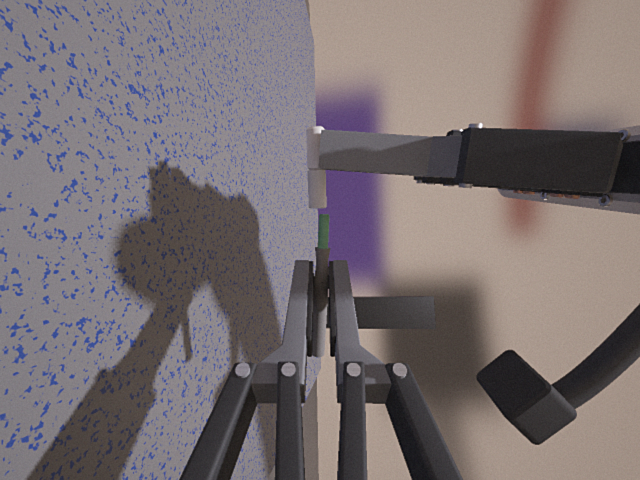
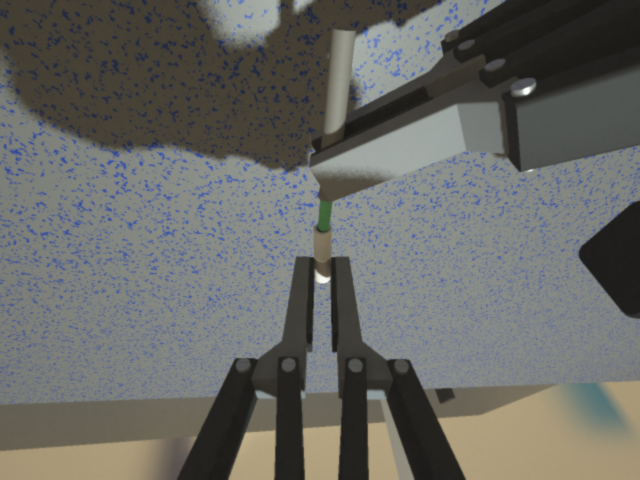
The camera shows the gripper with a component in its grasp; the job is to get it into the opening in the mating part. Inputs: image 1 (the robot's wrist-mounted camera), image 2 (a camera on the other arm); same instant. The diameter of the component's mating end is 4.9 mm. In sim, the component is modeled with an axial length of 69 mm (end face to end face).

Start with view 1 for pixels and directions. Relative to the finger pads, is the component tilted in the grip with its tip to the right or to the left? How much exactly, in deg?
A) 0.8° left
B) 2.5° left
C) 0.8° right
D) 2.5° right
D
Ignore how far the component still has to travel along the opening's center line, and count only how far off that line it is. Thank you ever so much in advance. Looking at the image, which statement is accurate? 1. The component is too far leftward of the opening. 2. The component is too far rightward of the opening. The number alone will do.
2
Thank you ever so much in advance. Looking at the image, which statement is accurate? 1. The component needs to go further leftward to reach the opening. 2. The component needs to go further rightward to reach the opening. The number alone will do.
1
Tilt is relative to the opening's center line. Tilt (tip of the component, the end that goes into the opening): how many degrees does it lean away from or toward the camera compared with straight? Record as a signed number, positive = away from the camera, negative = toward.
4.2°
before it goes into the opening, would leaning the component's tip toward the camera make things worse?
no
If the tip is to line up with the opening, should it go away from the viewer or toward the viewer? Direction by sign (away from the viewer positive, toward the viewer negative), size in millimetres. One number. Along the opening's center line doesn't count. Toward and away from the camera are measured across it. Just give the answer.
0.3
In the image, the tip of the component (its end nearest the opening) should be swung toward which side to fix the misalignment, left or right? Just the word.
left
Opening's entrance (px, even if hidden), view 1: (317,207)
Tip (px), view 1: (324,214)
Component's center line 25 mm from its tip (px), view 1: (321,266)
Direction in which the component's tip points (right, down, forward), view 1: [0.04, -0.99, -0.14]
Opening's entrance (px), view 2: (322,228)
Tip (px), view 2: (323,228)
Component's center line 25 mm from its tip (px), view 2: (328,175)
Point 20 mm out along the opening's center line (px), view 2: (322,190)
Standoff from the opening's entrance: 3.0 mm
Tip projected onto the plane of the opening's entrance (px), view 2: (323,233)
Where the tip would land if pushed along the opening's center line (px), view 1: (324,207)
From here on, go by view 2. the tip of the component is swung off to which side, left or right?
left
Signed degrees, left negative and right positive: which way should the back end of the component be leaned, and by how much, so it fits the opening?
-4.2°
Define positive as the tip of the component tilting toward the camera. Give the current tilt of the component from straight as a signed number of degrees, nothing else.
4.0
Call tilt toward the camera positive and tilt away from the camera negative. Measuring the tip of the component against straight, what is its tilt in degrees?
+4.0°
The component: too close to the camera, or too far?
Too close
